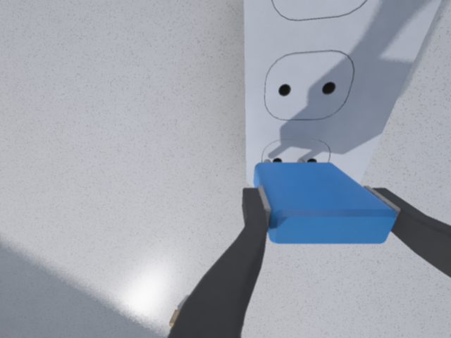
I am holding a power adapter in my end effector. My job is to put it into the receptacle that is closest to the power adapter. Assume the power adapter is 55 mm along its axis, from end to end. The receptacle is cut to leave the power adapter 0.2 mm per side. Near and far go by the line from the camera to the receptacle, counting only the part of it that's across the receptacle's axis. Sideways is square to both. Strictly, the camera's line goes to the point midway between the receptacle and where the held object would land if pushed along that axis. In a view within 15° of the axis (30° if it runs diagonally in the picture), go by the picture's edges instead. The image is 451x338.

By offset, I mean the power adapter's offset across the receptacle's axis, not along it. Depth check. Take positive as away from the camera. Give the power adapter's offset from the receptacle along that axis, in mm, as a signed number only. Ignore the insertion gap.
-2.7

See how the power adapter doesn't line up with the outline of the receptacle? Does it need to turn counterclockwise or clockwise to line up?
counterclockwise

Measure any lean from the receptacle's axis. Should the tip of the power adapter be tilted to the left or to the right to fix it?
The tip should be tilted to the right.

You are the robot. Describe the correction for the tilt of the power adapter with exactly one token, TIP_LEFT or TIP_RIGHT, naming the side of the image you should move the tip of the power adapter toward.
TIP_RIGHT

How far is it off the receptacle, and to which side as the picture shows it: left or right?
5.8 mm to the left

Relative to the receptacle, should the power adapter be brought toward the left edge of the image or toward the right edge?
It should be brought toward the right edge.

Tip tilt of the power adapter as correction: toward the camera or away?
As correction, the tip should be tilted 9° toward the camera.
